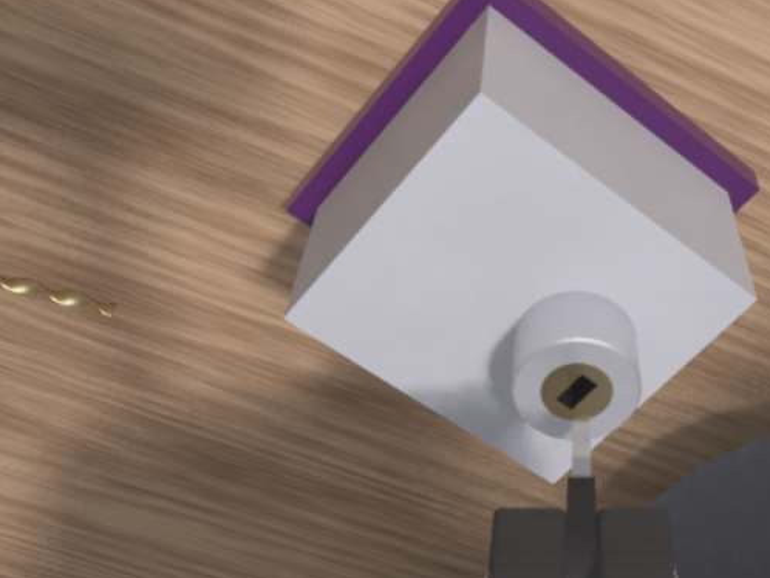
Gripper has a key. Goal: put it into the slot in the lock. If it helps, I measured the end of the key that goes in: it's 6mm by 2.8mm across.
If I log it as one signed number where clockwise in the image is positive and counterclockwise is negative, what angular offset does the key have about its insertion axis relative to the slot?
-41°

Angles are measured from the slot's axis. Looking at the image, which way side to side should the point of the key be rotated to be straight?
Left

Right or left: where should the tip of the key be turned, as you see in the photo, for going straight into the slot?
left

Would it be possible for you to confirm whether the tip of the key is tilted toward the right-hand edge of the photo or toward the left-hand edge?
It is tilted toward the right-hand edge.

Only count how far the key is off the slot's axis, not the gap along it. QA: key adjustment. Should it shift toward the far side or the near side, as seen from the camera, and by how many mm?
Near side, 1.8 mm

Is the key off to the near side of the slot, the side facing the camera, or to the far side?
far

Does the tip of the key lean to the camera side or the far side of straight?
It leans to the far side, by 3°.
